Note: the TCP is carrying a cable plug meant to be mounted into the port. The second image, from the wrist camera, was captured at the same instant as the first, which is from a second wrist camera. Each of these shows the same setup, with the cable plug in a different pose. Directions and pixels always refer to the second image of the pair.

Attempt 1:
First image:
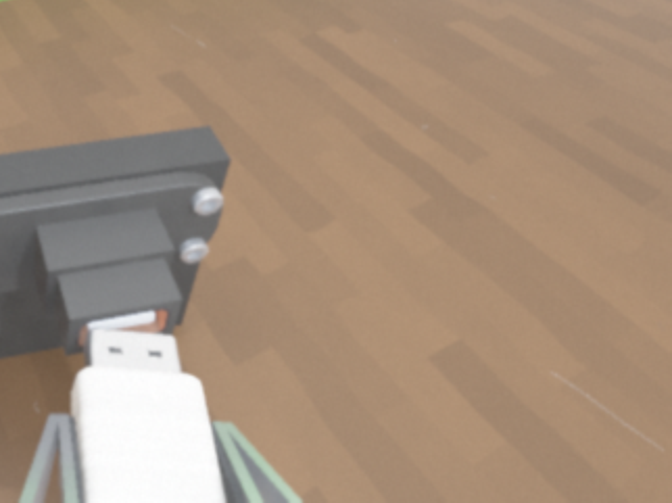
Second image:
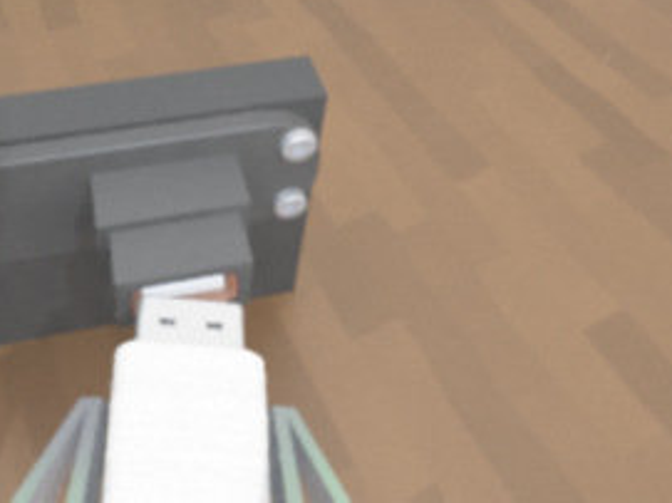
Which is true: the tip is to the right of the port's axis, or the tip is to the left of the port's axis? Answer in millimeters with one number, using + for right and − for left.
0.1
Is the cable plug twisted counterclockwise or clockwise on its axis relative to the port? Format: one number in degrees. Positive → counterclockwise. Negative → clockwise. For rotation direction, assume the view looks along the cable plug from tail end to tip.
-5
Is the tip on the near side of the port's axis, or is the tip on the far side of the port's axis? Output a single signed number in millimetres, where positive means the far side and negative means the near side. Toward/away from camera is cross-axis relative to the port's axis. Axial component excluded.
0.3
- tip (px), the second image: [188, 312]
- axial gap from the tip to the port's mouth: 2.6 mm

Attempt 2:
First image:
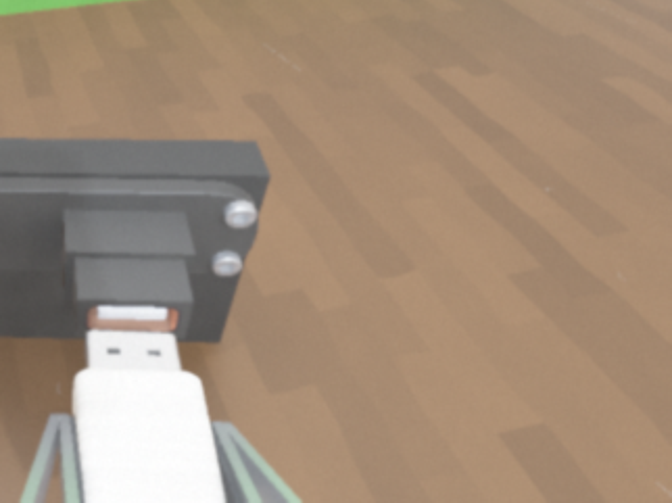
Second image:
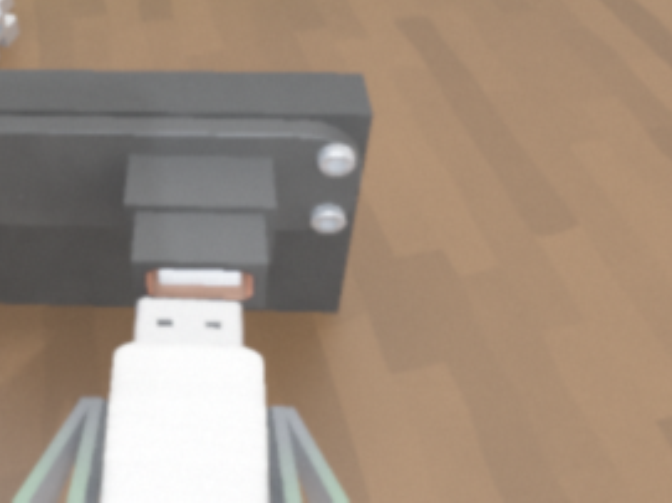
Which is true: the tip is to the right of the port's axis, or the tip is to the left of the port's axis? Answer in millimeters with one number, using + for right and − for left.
-1.6
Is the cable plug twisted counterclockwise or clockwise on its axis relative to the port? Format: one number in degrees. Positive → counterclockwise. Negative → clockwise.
-2
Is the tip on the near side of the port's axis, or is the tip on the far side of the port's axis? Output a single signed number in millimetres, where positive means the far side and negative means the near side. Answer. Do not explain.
-1.7
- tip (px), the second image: [189, 312]
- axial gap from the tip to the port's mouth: 5.5 mm
